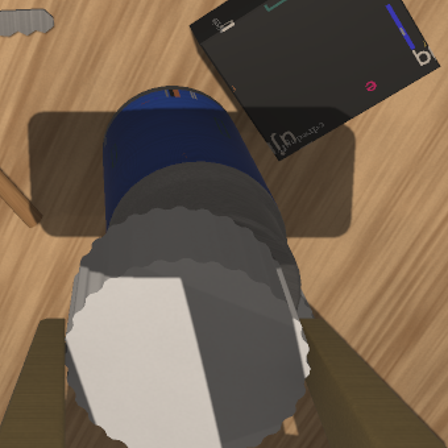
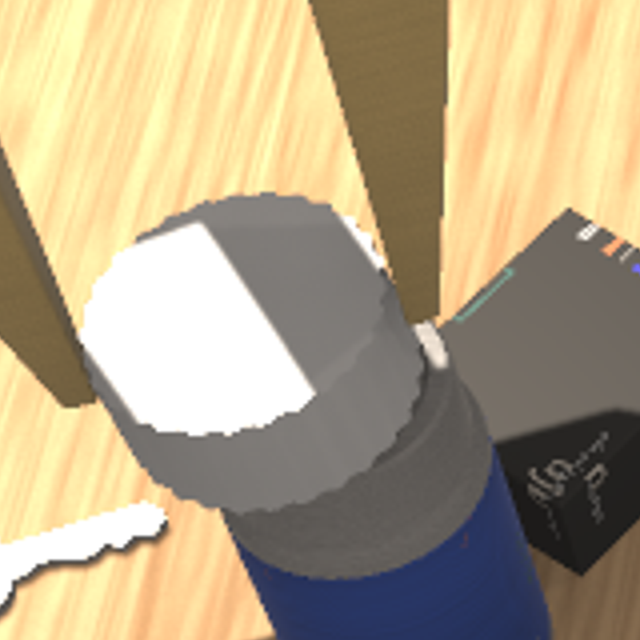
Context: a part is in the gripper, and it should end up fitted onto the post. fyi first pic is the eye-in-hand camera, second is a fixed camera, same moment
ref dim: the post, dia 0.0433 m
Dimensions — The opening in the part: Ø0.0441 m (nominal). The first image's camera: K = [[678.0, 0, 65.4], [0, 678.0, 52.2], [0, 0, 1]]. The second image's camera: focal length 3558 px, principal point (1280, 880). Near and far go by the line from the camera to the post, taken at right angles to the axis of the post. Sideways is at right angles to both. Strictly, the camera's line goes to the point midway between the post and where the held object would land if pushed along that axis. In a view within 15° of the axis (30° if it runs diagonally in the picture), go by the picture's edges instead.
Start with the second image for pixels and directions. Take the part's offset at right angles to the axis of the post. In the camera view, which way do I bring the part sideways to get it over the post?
To the right
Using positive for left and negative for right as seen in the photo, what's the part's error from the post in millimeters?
+8 mm
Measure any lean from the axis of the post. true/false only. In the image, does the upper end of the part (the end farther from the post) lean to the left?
true
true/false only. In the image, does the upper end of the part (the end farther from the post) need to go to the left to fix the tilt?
false
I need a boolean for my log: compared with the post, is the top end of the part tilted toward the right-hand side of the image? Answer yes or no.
no
